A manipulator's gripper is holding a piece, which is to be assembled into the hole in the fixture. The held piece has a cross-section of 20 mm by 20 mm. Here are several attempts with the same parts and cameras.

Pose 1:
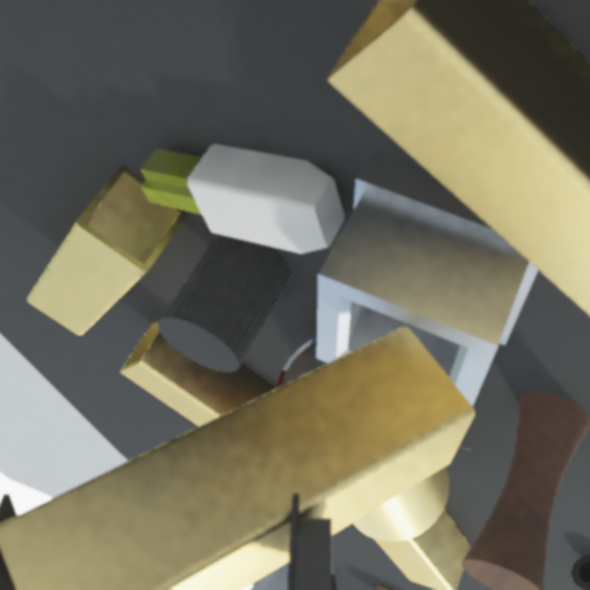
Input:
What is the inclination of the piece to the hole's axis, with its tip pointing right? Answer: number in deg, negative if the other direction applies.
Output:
33
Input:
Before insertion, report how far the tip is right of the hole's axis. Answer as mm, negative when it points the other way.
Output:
8.0
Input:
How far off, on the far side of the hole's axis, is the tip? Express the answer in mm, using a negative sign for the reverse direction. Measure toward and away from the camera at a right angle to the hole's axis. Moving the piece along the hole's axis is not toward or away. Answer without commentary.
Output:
-4.3
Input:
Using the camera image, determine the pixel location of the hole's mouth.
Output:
[397, 352]

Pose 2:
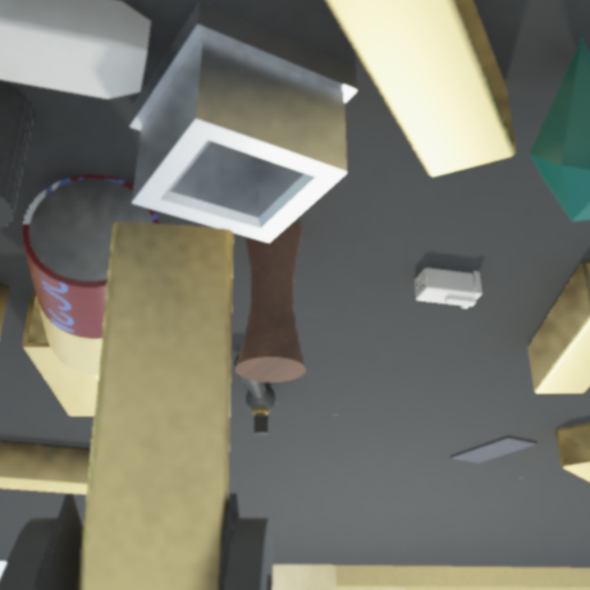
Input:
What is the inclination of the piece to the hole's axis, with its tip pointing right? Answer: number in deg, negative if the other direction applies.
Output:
-2
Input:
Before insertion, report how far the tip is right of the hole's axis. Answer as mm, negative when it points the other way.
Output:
-11.4
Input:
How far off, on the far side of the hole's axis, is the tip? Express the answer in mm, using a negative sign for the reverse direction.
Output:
-12.6
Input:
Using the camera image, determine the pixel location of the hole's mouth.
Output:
[236, 188]

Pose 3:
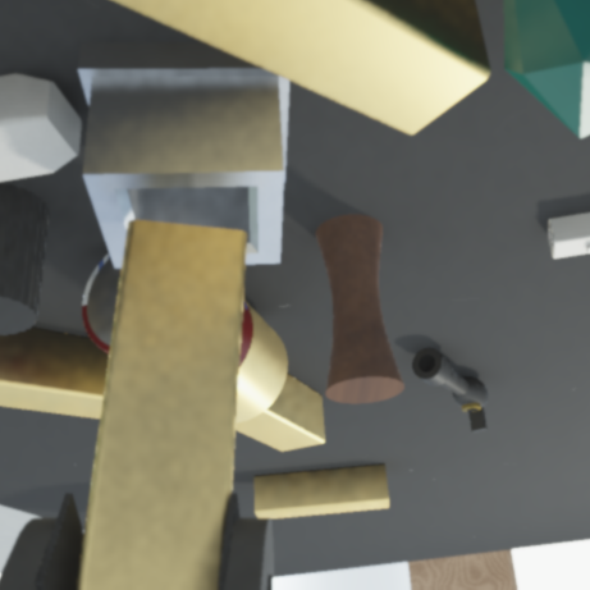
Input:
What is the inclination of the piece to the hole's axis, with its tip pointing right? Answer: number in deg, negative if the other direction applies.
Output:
4
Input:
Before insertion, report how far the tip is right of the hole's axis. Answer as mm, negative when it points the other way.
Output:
-1.1
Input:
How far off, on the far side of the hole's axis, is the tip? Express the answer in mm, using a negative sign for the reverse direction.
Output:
-2.3
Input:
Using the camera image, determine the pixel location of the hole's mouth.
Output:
[192, 223]

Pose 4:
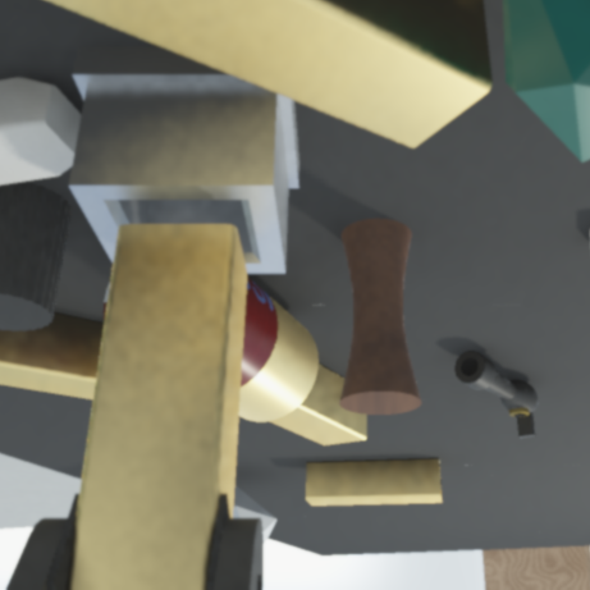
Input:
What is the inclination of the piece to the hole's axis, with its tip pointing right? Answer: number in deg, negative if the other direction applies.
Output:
0
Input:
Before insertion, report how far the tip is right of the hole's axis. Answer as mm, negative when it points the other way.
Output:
0.0
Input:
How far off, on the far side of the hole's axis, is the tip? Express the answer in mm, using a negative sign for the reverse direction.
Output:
0.0
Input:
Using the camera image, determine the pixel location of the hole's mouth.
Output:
[188, 233]

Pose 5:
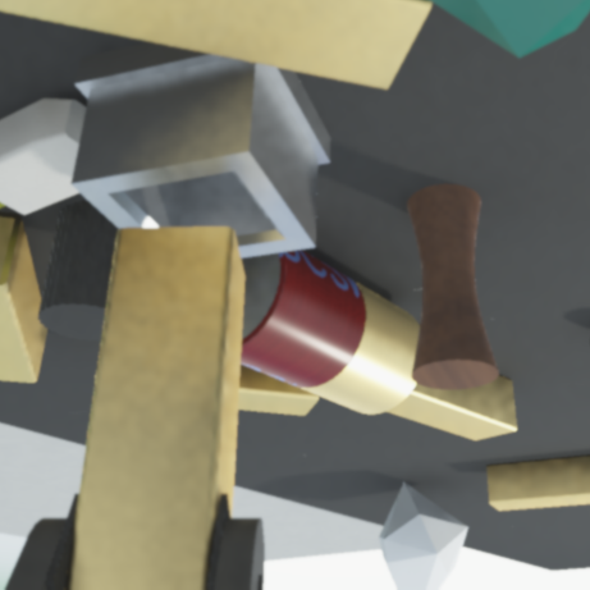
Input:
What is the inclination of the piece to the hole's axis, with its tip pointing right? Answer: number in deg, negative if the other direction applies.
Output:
-1
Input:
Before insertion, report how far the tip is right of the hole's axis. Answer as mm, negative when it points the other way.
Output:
-2.2
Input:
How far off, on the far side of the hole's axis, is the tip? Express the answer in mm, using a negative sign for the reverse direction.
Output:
1.3
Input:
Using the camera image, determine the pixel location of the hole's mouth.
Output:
[200, 217]

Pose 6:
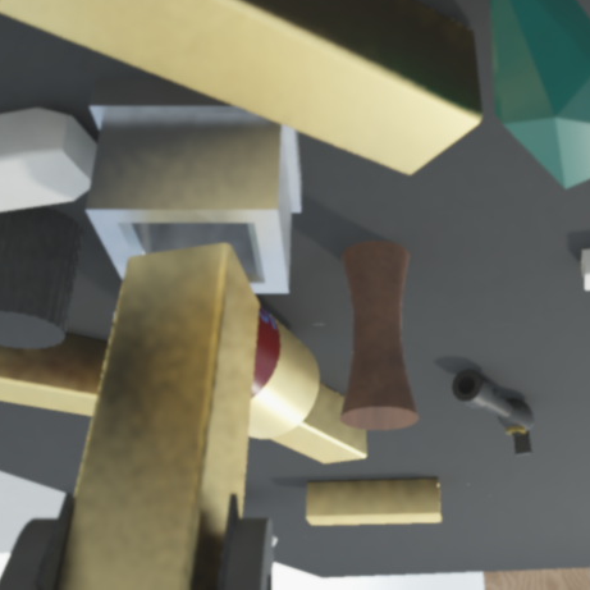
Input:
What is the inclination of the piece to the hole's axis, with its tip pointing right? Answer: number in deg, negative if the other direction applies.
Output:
2
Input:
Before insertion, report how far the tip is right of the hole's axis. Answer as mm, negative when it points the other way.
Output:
0.3
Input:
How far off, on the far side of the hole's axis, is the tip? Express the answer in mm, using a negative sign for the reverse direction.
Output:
2.2
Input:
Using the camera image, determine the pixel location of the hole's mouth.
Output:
[196, 255]

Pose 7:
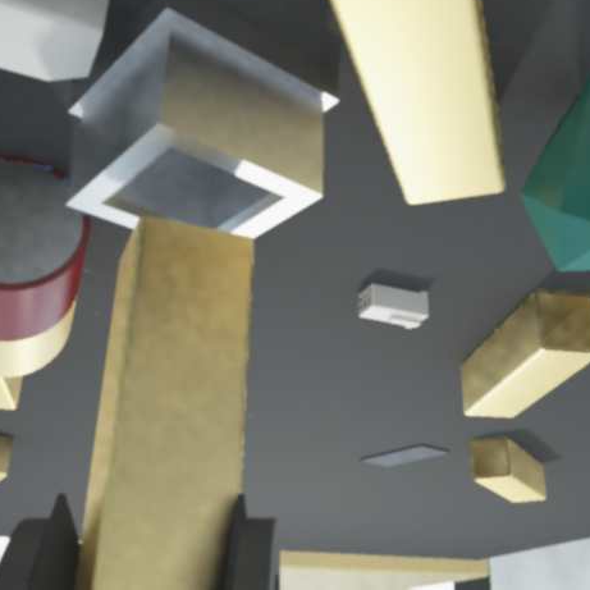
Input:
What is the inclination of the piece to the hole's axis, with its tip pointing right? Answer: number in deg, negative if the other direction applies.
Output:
0
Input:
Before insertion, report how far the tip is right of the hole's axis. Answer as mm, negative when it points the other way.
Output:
-0.5
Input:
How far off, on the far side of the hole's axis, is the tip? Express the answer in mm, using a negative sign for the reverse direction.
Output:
2.9
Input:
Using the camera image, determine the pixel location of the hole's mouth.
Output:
[192, 200]

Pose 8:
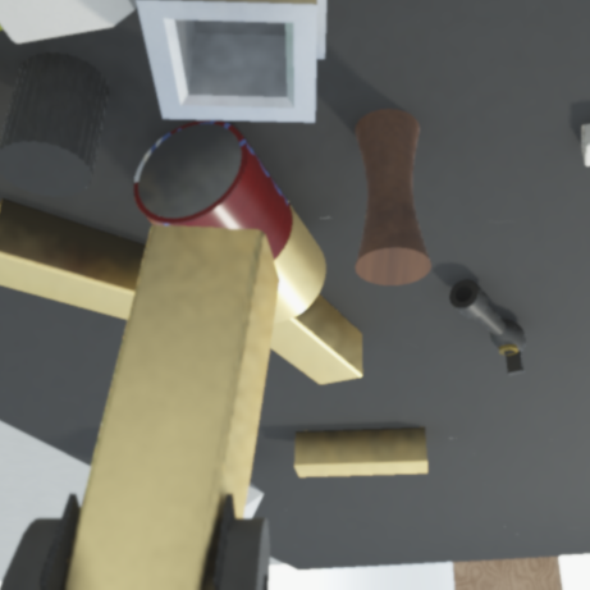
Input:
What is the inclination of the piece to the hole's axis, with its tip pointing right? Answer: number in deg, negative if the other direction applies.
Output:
5
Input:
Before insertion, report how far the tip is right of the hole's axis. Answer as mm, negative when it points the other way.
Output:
0.4
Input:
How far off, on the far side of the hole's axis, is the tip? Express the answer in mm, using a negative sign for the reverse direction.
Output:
4.8
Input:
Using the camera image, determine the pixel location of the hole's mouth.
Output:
[233, 66]
